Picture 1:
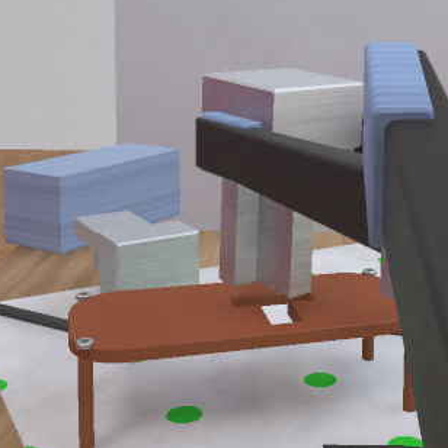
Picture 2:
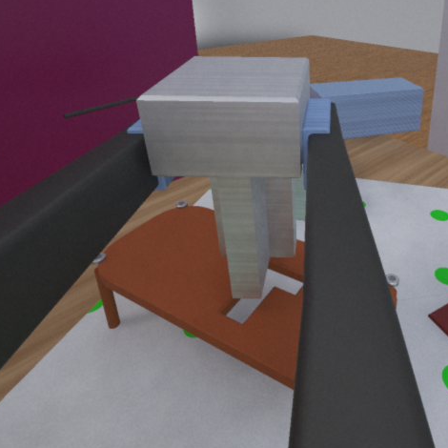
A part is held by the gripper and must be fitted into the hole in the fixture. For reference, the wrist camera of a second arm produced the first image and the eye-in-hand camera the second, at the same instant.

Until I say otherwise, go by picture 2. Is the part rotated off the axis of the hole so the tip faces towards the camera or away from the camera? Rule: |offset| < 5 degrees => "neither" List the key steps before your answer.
Tip at (255, 268)
50 mm back along its center line: (244, 157)
If it were straight, that would be at (247, 153)
The difference has a component of 3.8 px towards the camera
At about 1.26 px/mm, that's 3.8 / 1.26 = 3.0 mm
Its top leans asin(3.0 / 50) = 3° that way, so its tip points away from the camera
=> neither

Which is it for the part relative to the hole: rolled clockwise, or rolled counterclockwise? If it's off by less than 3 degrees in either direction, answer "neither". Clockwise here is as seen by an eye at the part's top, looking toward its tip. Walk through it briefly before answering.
Across its tip, its midline runs from (219, 267) to (290, 268)
Matched to the hole, that would run from (227, 256) to (285, 281)
So it's rolled about 26° counterclockwise
=> counterclockwise

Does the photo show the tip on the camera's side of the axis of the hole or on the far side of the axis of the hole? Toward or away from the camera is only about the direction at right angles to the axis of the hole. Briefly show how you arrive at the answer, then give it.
Picture 2: tip at (255, 268), hole at (256, 287)
Picture 1: tip at (274, 284), hole at (277, 307)
Let g be the gap along the axis, d the offset away from picture 2's camera, and s the offset to the right in picture 2
s ≈ 0.1 mm
In picture 2 it looks 7.1 mm out along the axis: 0.72 g + 0.7 d = 7.1
In picture 1 it looks -1.1 mm across the axis (right is positive): -0.8 d + 0.6 s = -1.1
Solving: g = 8.5 mm, d = 1.5 mm
=> far side

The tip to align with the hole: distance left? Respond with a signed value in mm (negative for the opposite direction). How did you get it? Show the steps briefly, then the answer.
Tip at (255, 268), hole at (256, 287)
Gap along the axis ≈ 8.5 mm
Pushed straight in, it lands at (256, 285)
Its miss has a component of 0.2 px right
Scale that way ≈ 2.57 px/mm
Offset = 0.2 / 2.57 = 0.1 mm
=> 0.1

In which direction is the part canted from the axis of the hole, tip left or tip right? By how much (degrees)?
right, 1 degree
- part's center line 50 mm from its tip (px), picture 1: (279, 156)
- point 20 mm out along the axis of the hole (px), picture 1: (277, 255)
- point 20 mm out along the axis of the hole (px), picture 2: (253, 246)
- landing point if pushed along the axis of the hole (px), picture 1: (274, 306)
